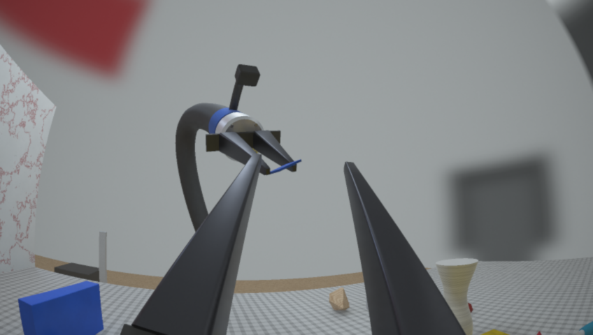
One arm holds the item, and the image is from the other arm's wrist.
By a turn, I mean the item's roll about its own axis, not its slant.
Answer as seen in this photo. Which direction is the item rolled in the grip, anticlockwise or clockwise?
anticlockwise
